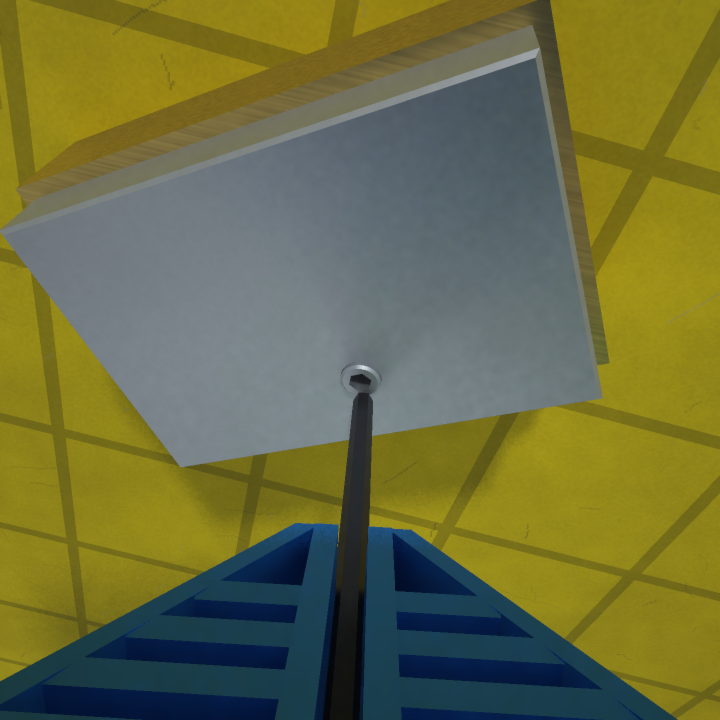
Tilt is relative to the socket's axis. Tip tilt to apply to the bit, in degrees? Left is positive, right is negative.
-2°
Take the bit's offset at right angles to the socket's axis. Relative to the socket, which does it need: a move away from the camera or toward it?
toward
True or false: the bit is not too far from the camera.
False
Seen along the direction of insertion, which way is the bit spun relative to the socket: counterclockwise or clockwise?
It's spun clockwise.
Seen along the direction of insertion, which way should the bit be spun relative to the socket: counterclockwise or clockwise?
It should be spun counterclockwise.
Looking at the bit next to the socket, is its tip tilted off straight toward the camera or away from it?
Its tip is tilted off away from the camera.
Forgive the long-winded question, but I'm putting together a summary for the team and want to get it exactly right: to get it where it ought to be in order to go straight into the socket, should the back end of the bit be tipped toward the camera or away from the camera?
Away
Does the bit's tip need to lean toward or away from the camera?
It needs to lean toward the camera.
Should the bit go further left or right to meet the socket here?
left
